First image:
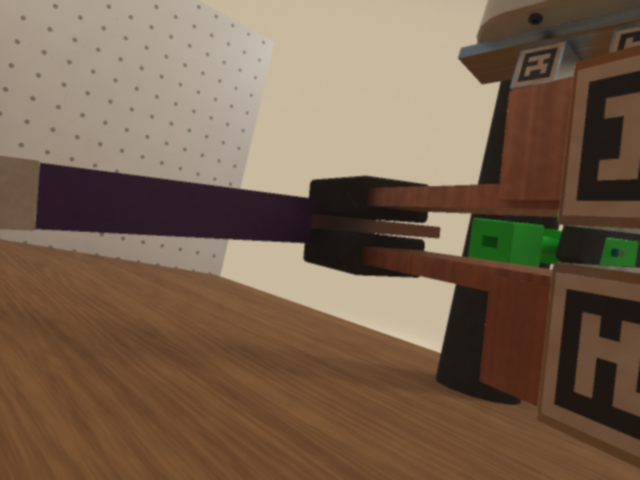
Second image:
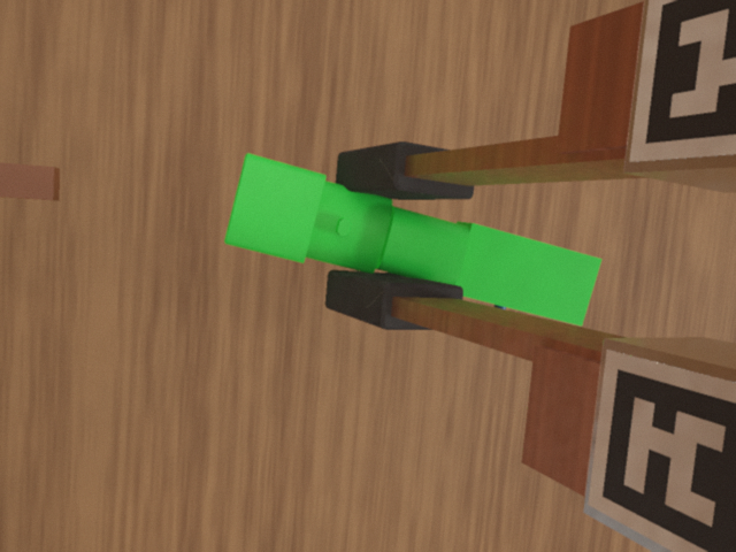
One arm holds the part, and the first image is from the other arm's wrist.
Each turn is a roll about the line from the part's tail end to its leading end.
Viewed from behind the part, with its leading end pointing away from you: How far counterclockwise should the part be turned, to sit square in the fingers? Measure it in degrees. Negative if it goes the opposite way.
-2

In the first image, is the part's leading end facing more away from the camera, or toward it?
toward

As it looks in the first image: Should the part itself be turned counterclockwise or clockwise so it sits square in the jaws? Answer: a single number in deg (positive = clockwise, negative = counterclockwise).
-2
